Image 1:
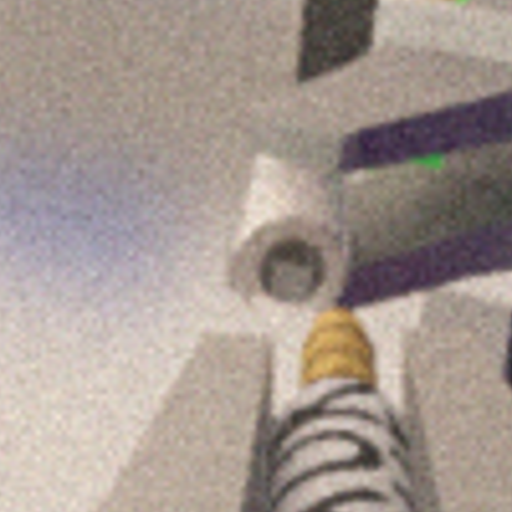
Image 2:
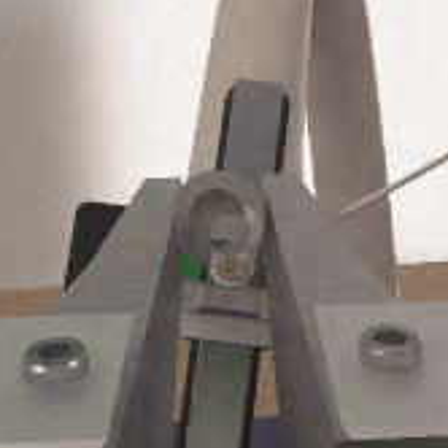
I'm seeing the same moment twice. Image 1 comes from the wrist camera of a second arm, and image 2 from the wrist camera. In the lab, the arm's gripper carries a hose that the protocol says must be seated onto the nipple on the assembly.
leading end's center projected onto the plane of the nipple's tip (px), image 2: (231, 240)
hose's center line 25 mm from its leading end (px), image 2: (225, 228)
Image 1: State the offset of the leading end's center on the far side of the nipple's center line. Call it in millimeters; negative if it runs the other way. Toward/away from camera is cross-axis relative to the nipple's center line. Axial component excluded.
-0.4
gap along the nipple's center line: 22.2 mm
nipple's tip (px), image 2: (231, 264)
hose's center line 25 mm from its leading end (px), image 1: (296, 215)
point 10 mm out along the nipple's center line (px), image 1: (336, 307)
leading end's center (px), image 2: (230, 235)
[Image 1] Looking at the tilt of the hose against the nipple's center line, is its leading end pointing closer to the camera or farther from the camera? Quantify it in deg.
1° farther
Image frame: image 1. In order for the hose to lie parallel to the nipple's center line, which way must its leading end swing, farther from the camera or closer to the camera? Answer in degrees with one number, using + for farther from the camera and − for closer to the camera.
-1
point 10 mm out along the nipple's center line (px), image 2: (230, 263)
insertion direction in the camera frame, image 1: [0.05, 0.16, -0.99]
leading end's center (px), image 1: (291, 271)
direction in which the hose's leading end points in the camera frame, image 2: [-0.02, 0.26, 0.96]
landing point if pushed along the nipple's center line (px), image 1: (286, 331)
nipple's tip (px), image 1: (337, 336)
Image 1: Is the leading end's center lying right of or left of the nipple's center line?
left
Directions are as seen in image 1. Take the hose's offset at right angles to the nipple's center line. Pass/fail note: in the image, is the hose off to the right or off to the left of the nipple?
Off to the left
